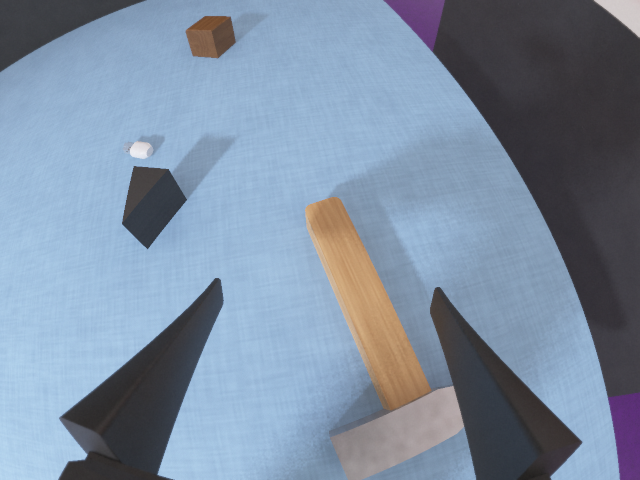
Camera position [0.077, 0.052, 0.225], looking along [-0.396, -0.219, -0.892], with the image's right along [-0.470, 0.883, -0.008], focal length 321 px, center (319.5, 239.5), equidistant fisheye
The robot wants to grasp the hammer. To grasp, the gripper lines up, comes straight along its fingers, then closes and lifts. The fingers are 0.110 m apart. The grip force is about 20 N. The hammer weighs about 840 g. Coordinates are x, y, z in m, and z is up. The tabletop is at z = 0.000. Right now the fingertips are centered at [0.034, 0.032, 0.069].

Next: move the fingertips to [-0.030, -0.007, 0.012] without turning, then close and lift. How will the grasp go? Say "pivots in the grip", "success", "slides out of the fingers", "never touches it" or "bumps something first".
pivots in the grip

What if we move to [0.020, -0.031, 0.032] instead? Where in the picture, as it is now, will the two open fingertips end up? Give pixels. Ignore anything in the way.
[179, 248] and [335, 255]

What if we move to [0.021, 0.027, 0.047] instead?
[238, 279] and [420, 287]

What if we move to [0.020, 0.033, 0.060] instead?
[242, 274] and [438, 281]

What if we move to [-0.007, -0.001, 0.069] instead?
[218, 206] and [403, 213]

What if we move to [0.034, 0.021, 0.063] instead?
[210, 284] and [411, 294]

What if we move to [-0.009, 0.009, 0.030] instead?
[246, 241] and [405, 247]
